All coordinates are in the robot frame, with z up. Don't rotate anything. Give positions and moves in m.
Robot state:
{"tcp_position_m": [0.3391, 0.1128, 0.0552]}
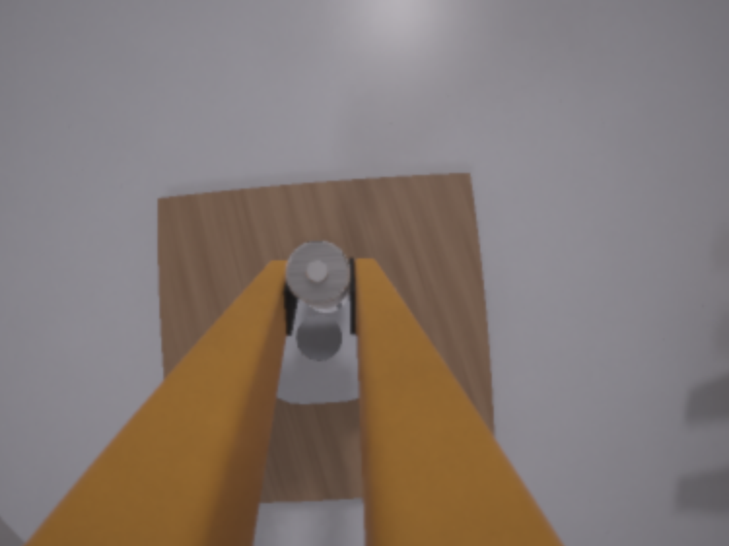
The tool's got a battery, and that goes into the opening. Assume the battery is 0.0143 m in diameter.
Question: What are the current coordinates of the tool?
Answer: [0.3391, 0.1128, 0.0552]
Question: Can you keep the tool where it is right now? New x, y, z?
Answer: [0.3391, 0.1128, 0.0552]
